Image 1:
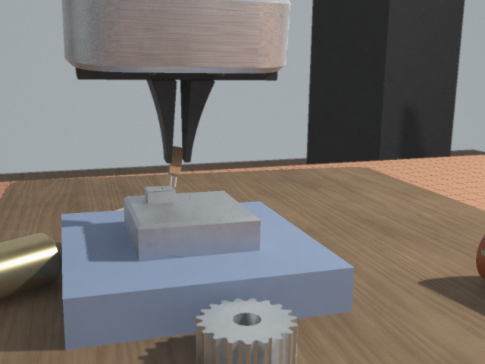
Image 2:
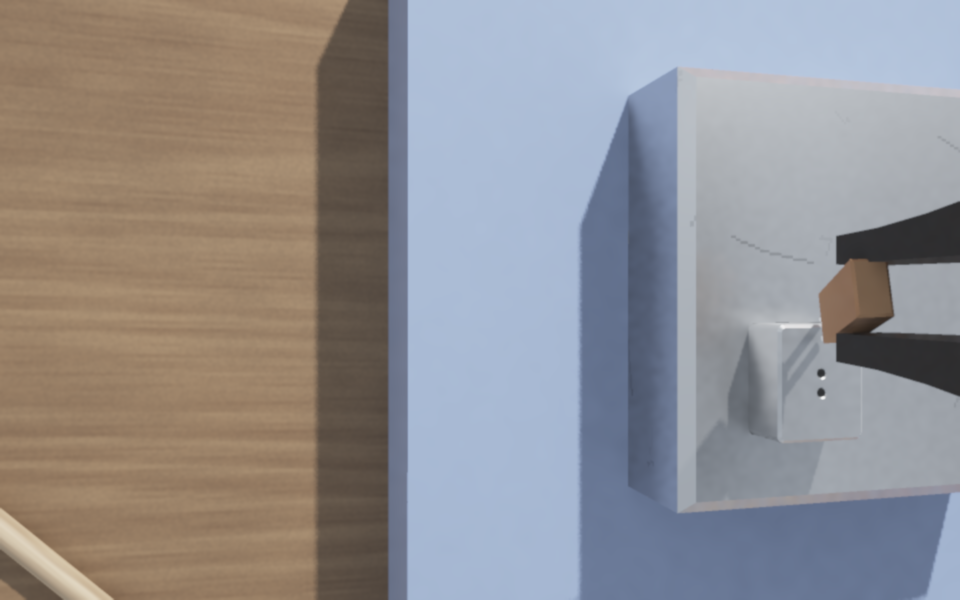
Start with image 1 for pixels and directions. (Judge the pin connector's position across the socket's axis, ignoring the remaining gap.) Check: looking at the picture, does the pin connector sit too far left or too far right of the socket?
Too far right

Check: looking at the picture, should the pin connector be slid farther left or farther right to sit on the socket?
Farther left

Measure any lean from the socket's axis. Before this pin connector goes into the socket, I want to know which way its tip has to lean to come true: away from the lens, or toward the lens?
Away from the lens

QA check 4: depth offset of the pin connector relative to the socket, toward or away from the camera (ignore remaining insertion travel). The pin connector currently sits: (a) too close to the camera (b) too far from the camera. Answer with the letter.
b

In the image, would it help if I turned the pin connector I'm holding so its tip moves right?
Yes

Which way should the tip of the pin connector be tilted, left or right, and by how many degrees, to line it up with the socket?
Right, 8 degrees

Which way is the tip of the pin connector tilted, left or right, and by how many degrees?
Left, 8 degrees
